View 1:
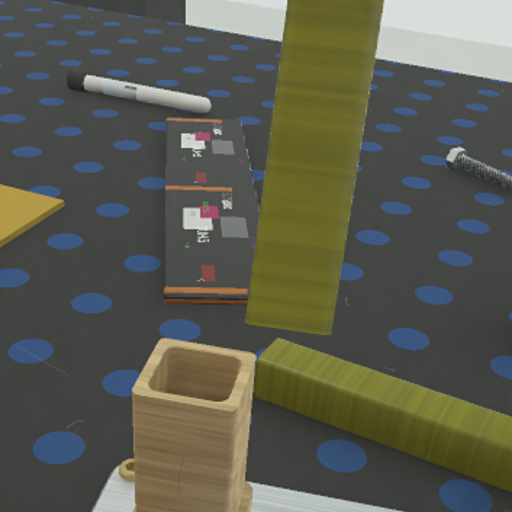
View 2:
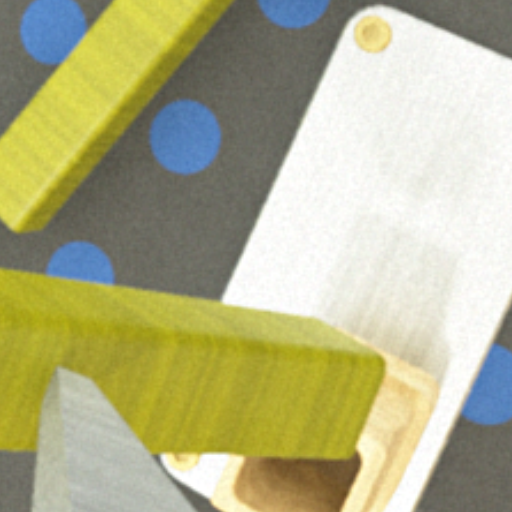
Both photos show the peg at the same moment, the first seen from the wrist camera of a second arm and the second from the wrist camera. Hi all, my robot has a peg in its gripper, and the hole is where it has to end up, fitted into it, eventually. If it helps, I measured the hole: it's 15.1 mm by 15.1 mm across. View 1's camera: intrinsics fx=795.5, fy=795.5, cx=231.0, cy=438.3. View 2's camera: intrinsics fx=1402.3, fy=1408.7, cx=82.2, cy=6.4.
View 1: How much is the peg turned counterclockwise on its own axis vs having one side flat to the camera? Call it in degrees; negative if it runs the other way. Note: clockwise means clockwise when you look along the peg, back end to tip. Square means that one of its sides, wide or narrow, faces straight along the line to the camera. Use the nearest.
-2
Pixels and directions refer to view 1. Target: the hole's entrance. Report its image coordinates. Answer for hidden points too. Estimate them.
(196, 372)
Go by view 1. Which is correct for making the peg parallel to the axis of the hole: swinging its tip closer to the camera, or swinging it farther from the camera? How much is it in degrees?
farther, 24 deg
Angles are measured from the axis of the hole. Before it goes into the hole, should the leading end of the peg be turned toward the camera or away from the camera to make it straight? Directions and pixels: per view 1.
away
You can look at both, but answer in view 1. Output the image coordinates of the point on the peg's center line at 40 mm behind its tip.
(326, 75)
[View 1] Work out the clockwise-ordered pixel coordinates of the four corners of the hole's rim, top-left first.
(168, 344), (244, 357), (226, 403), (145, 388)
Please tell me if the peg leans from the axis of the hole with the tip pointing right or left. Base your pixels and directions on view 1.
left
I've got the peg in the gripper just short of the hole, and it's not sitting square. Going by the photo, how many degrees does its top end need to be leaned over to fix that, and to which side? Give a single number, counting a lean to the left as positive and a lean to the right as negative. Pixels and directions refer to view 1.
3°
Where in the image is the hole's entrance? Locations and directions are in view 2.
(296, 475)
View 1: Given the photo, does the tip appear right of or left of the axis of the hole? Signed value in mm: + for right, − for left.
16.0
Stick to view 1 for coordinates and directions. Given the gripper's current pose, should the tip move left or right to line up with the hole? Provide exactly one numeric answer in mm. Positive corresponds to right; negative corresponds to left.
-16.0
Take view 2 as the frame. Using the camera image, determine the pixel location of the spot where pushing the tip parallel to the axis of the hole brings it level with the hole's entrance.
(344, 371)
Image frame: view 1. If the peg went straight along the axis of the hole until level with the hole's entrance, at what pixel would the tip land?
(282, 387)
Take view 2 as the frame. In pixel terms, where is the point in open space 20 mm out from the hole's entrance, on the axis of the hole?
(264, 509)
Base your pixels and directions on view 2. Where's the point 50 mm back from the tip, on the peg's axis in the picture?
(67, 362)
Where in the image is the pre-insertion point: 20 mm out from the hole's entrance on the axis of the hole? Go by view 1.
(199, 275)
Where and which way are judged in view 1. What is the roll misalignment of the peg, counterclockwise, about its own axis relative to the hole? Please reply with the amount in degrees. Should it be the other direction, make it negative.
3
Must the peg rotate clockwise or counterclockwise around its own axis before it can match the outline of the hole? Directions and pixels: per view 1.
clockwise
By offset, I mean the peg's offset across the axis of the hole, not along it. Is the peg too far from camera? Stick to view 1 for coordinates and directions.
No
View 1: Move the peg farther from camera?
Yes
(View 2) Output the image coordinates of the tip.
(327, 385)
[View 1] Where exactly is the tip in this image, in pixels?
(289, 325)
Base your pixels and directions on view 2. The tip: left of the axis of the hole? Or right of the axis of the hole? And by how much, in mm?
right, 7.0 mm
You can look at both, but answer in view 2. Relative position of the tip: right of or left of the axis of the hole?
right
